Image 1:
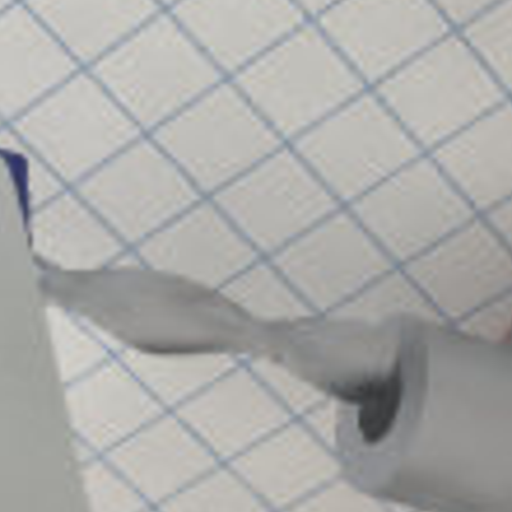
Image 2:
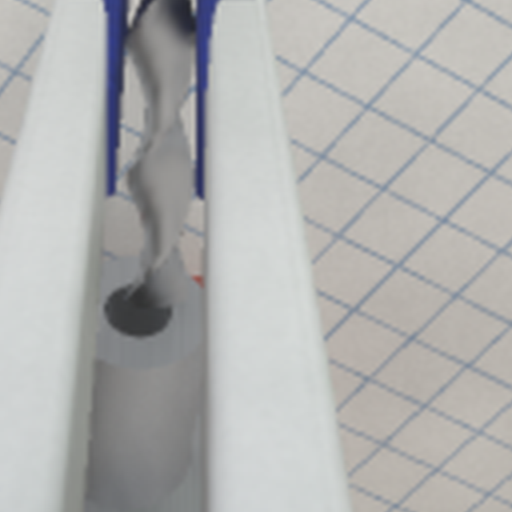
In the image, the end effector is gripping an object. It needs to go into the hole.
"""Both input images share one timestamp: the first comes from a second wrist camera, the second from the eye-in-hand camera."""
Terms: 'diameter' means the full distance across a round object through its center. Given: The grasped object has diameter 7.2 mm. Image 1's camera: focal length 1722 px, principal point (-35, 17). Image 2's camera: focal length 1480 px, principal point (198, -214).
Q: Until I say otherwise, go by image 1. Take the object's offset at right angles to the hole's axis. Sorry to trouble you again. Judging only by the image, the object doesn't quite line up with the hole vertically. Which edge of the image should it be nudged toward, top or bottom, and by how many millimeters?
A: Bottom, 2.7 mm

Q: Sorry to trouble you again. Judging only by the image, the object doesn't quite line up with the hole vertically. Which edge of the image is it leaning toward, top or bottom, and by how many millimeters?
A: Top, 2.7 mm

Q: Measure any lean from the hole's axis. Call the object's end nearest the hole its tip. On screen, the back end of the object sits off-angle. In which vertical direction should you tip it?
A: Up
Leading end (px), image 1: (383, 369)
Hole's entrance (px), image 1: (380, 401)
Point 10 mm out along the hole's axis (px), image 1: (276, 368)
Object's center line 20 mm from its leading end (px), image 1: (168, 315)
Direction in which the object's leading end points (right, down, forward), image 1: [0.96, 0.26, 0.14]
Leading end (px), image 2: (157, 296)
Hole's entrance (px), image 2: (138, 310)
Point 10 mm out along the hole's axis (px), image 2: (144, 243)
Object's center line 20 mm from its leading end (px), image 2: (159, 160)
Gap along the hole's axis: 0.4 mm
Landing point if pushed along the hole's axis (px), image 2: (157, 299)
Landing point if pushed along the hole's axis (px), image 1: (386, 370)
